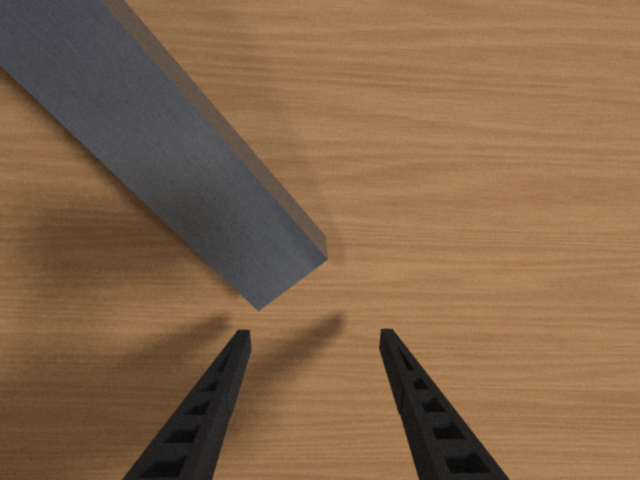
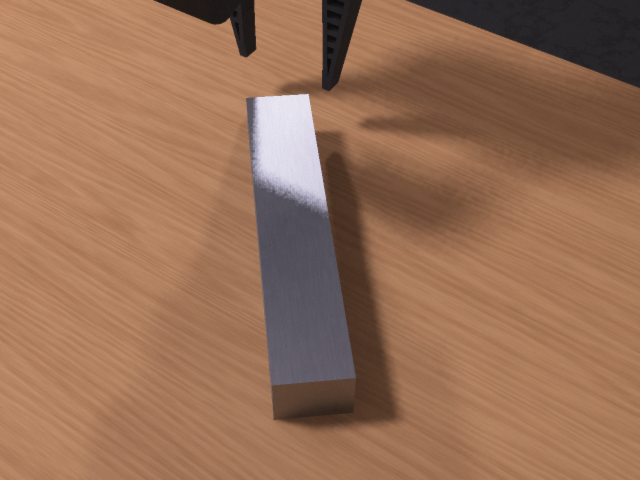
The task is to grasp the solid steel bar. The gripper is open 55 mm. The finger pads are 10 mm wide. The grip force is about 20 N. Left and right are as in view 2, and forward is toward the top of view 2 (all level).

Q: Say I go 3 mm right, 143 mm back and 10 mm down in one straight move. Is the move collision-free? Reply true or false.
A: false
